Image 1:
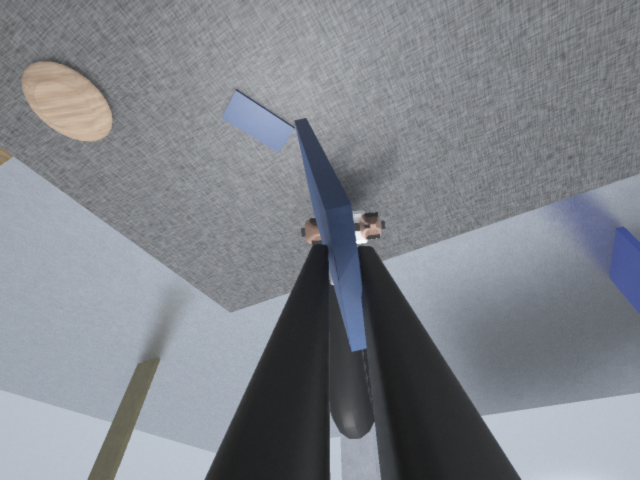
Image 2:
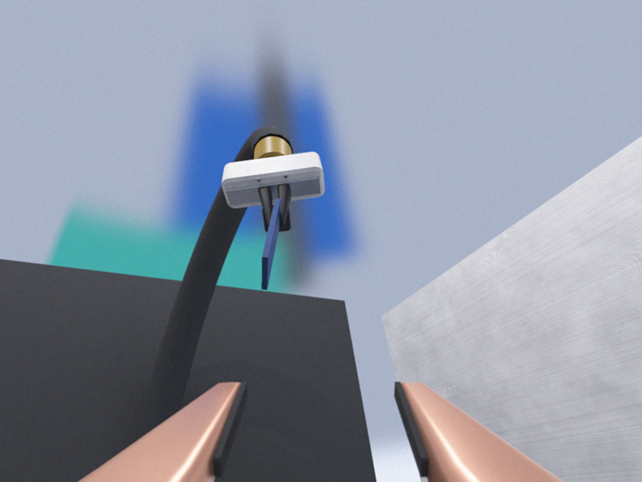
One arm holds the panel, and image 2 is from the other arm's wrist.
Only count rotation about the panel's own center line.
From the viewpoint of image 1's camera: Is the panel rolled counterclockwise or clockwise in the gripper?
counterclockwise
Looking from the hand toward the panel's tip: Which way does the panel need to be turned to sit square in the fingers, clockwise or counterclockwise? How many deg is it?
12° clockwise
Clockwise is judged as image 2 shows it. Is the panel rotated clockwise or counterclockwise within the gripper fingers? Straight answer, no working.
clockwise
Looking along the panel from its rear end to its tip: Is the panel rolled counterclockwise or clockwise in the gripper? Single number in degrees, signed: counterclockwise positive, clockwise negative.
12
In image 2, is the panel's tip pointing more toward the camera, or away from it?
toward
